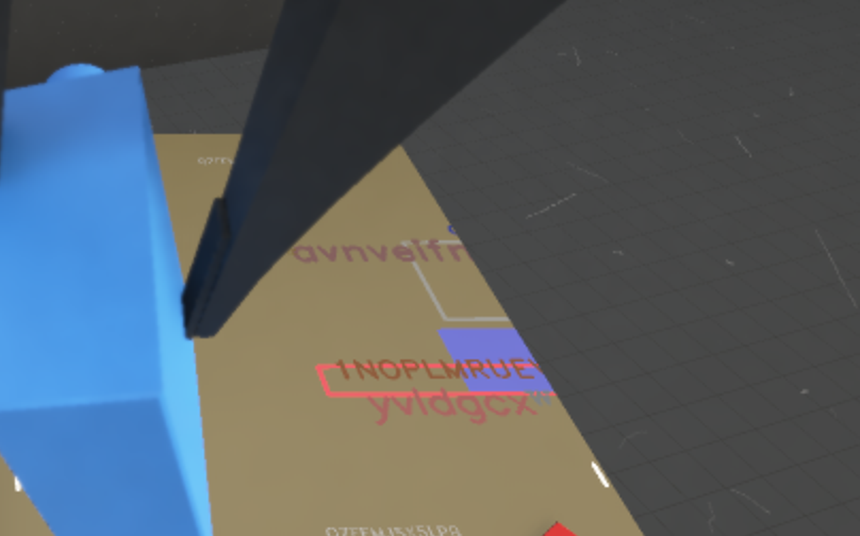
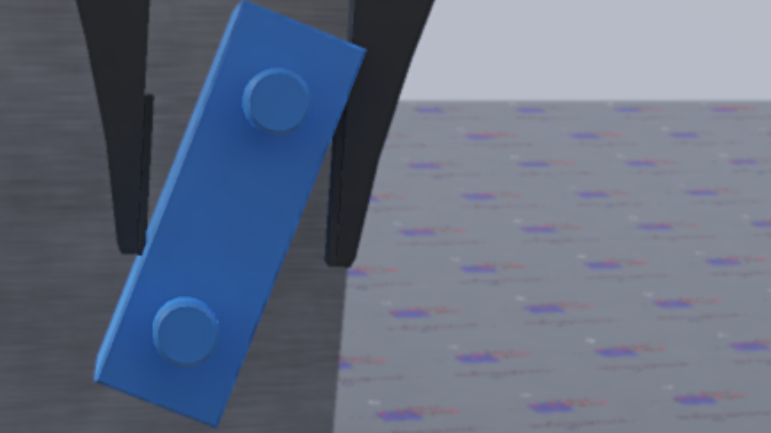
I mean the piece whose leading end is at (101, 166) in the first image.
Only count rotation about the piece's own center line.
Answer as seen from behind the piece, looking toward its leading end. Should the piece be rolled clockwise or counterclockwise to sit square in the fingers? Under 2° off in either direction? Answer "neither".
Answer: Clockwise
